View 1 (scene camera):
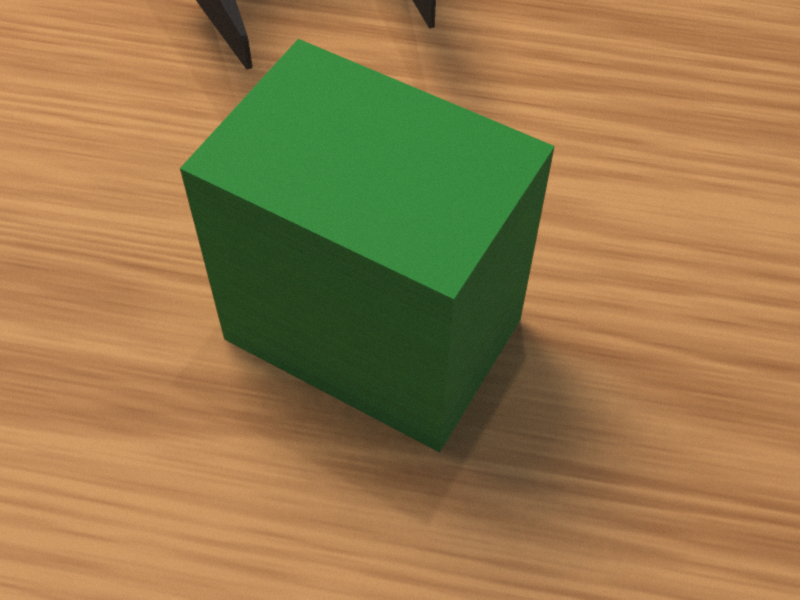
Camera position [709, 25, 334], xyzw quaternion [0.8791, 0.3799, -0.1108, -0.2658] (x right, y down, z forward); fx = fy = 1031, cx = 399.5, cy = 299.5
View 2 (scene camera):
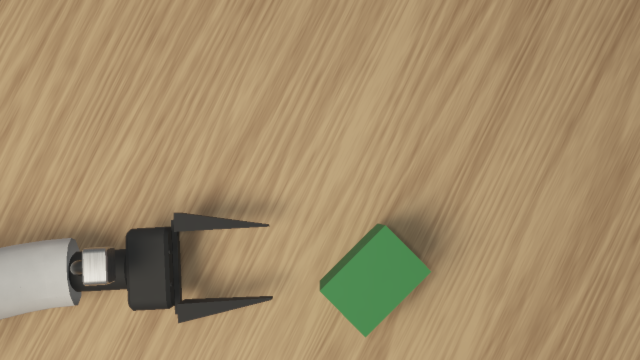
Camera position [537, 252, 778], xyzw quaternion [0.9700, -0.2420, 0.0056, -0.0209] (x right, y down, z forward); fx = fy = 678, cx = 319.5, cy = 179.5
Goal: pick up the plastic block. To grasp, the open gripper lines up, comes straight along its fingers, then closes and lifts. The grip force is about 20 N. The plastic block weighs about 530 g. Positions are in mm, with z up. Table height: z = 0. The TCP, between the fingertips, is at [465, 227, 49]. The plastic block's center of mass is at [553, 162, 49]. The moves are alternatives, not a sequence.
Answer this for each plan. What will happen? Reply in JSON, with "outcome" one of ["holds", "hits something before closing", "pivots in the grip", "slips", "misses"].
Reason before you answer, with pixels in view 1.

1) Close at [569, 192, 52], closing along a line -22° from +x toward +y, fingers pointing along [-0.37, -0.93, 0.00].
Open fingertips: [427, 151] and [515, 313]
Their height above the table: 52 mm
Way in: clear.
The fingers overlap it by 20 mm from their tips.
They meet a corner or a slope.
That's too steep for friction to hold.
Answer: {"outcome": "slips"}

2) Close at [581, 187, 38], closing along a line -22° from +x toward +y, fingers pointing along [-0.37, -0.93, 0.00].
Open fingertips: [437, 202] and [524, 367]
Their height above the table: 38 mm
Way in: clear.
The fingers overlap it by 21 mm from their tips.
They meet a corner or a slope.
That's too steep for friction to hold.
Answer: {"outcome": "slips"}
